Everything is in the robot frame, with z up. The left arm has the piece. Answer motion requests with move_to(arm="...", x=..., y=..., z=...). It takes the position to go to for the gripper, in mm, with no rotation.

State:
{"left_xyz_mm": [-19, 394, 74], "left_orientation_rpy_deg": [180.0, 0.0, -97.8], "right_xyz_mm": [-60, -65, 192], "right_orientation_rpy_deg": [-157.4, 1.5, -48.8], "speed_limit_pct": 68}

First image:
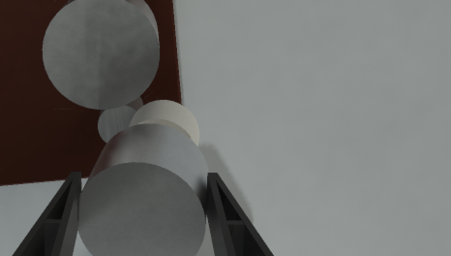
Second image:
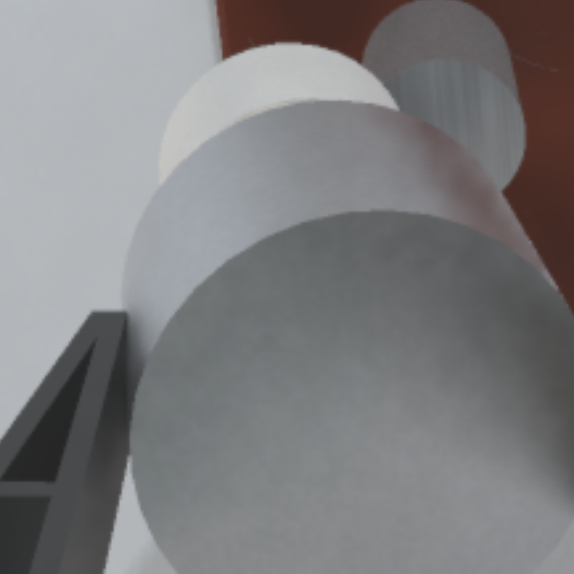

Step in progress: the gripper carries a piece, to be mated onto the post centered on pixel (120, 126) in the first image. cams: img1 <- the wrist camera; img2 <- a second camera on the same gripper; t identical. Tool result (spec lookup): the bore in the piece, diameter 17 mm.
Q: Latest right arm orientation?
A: [-157.4, 1.5, -48.8]
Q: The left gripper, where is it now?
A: [-19, 394, 74]
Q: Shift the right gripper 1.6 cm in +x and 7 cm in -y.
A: move_to(arm="right", x=-44, y=-135, z=192)
